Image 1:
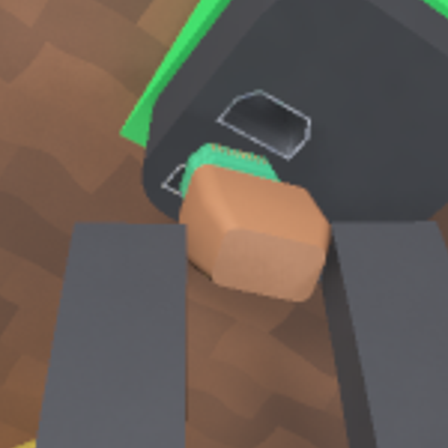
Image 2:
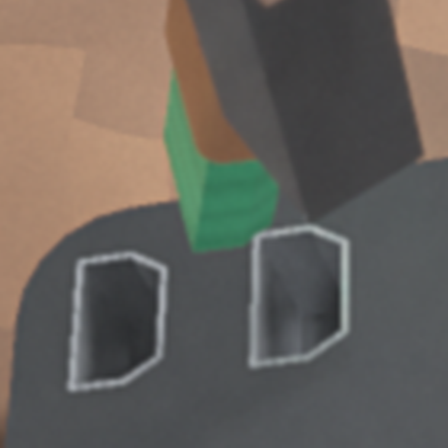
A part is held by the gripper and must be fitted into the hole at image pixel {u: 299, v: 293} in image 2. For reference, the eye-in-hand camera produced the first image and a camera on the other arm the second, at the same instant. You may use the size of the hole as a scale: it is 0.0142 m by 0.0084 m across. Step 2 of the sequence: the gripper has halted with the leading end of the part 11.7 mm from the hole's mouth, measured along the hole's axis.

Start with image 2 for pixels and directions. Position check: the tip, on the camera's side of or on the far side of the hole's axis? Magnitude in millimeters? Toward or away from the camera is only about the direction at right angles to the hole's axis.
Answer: 6.4 mm to the far side
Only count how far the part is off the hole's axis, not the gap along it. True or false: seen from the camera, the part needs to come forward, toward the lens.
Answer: True
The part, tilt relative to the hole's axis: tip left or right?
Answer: left
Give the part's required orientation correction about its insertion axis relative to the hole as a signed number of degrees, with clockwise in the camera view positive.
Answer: 15°
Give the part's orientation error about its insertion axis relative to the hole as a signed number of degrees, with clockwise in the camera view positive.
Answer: -15°
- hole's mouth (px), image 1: (269, 122)
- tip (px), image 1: (228, 172)
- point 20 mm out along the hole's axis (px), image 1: (271, 205)
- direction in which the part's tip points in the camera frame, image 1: [-0.10, -0.33, 0.94]
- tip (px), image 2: (218, 190)
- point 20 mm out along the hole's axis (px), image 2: (237, 177)
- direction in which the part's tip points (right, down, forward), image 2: [0.00, 0.58, 0.82]
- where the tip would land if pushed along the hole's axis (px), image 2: (254, 256)
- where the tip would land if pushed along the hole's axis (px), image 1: (230, 127)
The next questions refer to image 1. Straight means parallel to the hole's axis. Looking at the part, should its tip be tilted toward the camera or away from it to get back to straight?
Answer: toward
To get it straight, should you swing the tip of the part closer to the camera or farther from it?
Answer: closer
